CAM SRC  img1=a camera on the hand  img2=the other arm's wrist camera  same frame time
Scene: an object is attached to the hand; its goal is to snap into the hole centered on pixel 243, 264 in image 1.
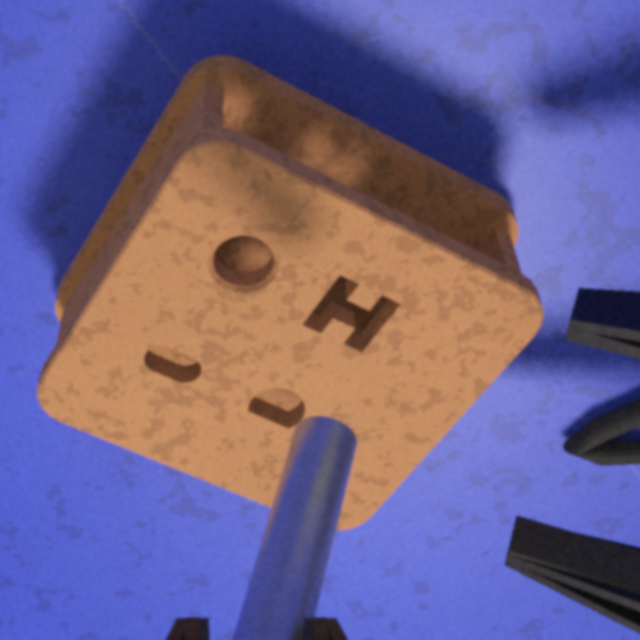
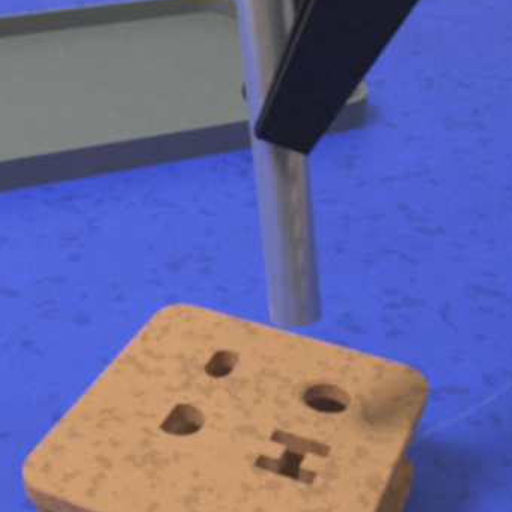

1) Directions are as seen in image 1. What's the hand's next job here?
Swing the object's rear end 14° to the right and 7° toward the viewer, pivoting on its tip. Shift the object 10.1 mm to the left and 9.4 mm toward the viewer. Then guide it straight in.
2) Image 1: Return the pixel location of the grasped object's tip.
(325, 437)
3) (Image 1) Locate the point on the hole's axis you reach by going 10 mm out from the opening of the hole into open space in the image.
(242, 308)
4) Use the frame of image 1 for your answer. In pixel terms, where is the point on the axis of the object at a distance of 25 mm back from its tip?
(279, 608)
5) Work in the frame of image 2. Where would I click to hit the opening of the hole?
(327, 395)
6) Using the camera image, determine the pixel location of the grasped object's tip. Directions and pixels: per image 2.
(296, 317)
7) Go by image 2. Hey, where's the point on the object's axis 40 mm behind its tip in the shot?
(270, 56)
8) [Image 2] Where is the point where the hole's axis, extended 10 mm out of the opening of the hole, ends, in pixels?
(332, 350)
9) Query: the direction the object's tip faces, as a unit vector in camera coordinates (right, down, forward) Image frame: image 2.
[0.13, 0.93, 0.33]
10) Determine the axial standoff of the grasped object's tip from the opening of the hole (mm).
24.6 mm
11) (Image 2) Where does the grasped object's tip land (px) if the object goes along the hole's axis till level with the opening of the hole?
(286, 436)
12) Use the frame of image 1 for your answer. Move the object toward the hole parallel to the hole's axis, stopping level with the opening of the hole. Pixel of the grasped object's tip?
(317, 316)
